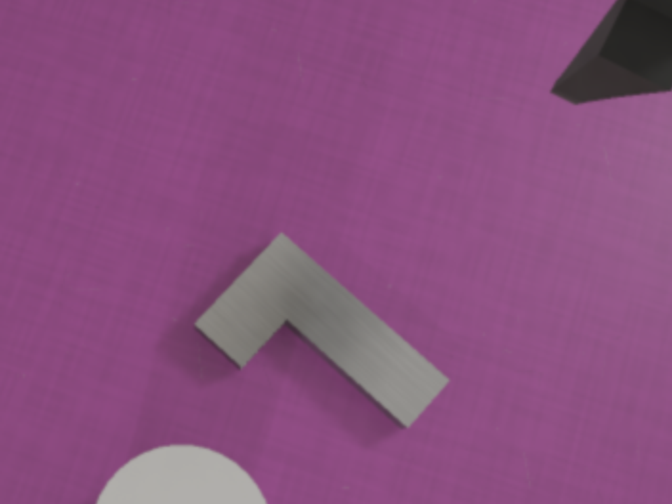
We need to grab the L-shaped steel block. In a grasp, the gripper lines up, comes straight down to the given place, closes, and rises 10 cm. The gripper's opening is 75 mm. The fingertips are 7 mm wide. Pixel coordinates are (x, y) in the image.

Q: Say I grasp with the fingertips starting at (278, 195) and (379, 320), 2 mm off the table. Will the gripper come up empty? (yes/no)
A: yes
